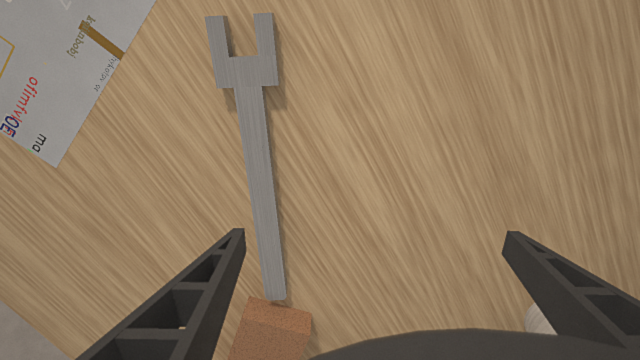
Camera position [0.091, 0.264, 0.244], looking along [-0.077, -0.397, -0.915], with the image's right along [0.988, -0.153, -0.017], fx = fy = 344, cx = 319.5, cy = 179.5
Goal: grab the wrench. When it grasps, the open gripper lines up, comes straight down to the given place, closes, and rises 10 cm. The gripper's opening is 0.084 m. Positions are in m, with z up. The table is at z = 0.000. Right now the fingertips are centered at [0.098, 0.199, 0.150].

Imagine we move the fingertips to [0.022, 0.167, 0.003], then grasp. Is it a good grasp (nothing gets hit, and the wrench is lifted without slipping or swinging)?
Yes

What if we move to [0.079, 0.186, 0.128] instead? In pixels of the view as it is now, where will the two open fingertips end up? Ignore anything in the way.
[221, 242] and [429, 244]

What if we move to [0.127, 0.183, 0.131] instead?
[338, 237] and [555, 239]

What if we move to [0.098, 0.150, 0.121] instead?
[284, 294] and [468, 296]

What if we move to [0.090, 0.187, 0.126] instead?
[247, 234] and [455, 236]

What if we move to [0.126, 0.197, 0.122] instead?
[331, 195] and [545, 197]

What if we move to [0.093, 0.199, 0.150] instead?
[230, 241] and [488, 244]

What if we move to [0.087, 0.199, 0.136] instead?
[224, 222] and [455, 224]
